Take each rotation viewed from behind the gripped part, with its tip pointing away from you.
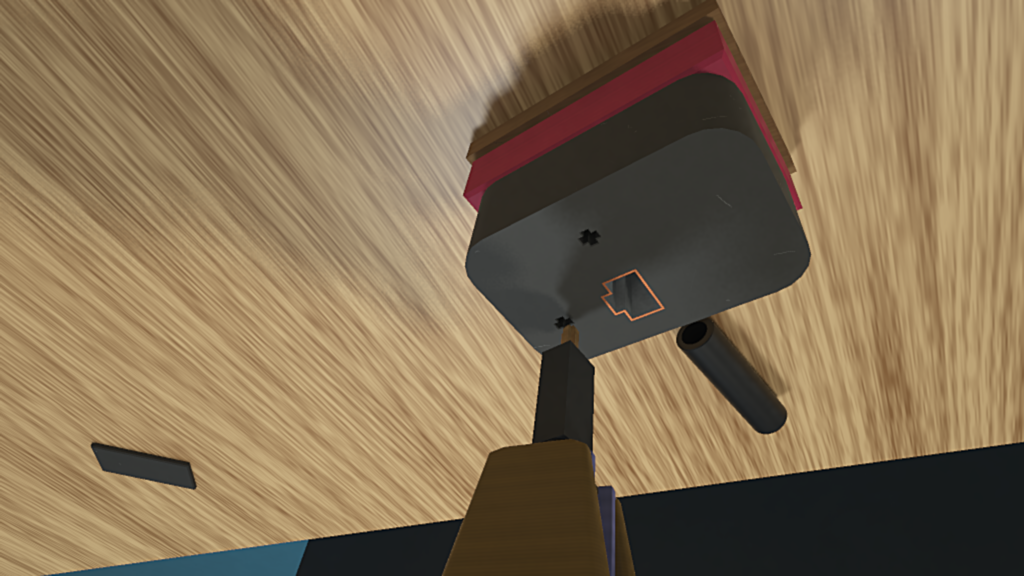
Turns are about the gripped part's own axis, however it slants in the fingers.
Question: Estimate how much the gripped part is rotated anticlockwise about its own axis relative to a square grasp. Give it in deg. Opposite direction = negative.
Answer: 15
